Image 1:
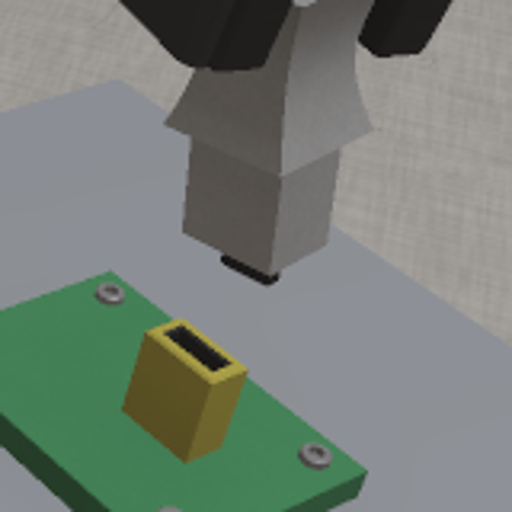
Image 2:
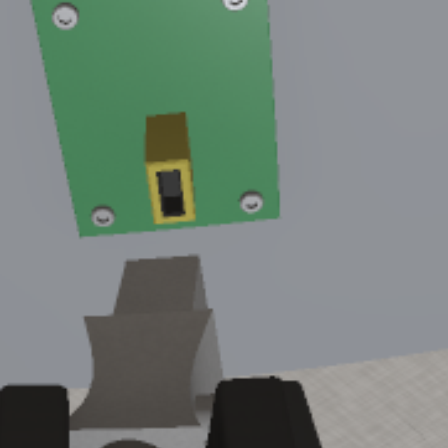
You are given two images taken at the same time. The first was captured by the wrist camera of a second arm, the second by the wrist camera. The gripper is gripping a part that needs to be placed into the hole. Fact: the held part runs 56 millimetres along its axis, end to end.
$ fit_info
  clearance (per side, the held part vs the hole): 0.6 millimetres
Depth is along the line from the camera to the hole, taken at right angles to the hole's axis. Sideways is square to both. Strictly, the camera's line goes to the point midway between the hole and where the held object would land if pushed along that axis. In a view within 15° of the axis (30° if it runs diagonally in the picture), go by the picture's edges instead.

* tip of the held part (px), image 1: [249, 272]
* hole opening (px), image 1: [197, 348]
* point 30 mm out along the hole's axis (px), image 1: [256, 165]
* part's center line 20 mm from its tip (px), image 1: [266, 138]
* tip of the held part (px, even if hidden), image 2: [172, 277]
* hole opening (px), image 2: [170, 194]
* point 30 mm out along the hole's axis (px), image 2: [173, 321]
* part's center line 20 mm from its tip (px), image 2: [159, 359]
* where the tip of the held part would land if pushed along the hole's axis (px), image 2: [171, 214]
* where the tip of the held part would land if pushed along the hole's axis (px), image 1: [217, 366]

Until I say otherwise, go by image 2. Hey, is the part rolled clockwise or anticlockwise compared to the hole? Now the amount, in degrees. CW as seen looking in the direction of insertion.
3 degrees anticlockwise

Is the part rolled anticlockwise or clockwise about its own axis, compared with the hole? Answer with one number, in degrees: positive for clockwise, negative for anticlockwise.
-3

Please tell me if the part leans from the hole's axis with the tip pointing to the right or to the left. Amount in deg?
6 degrees right

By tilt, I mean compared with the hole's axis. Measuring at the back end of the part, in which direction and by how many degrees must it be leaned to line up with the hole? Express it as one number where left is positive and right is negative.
-6°

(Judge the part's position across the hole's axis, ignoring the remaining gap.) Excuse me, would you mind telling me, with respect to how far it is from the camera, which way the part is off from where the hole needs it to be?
Too far from the camera

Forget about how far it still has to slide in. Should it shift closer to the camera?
Yes

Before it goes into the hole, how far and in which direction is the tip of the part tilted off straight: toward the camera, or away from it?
8° away from the camera

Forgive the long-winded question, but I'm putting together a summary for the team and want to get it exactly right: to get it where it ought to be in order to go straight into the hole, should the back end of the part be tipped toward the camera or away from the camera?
Away
